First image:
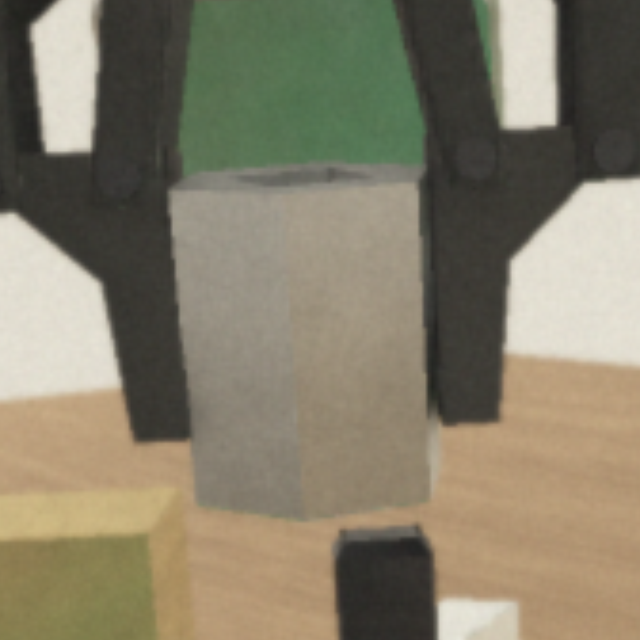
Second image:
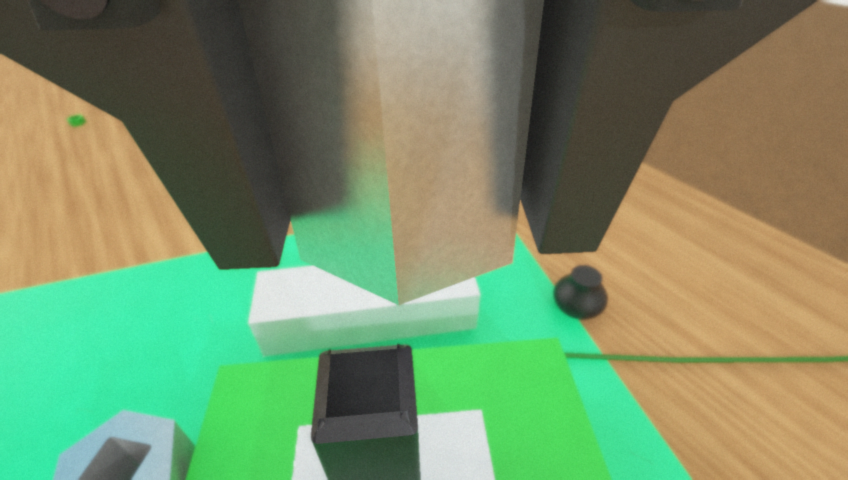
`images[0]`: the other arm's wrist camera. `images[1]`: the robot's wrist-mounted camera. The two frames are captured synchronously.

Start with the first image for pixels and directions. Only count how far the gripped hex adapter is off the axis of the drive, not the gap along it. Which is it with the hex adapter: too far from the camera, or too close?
Too close to the camera, 18 mm.

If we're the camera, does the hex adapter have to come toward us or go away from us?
away from us

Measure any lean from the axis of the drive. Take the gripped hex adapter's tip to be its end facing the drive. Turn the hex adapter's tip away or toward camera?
toward

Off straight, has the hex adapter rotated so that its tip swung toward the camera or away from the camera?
Away from the camera

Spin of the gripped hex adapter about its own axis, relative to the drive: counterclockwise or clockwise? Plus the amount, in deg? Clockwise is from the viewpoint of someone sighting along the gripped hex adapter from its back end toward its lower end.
Counterclockwise, 21.9°

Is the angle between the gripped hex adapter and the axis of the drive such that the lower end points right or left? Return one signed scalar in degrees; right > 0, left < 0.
-0.4

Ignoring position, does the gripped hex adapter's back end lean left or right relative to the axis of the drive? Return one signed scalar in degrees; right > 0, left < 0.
0.4
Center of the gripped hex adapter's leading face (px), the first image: (321, 487)
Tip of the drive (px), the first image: (381, 533)
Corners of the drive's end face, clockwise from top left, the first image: (339, 528), (419, 523), (424, 537), (340, 542)
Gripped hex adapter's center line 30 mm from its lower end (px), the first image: (304, 224)
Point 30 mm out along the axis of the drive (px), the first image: (366, 289)
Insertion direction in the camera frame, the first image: [0.05, 0.95, 0.32]
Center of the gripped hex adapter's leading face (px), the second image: (410, 227)
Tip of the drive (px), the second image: (363, 381)
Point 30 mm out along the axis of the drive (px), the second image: (323, 177)
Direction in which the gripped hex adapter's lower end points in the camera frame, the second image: [0.03, 0.80, 0.60]
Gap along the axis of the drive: 9 mm
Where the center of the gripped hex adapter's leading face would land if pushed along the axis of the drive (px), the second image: (412, 272)
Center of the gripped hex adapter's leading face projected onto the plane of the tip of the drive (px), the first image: (326, 563)
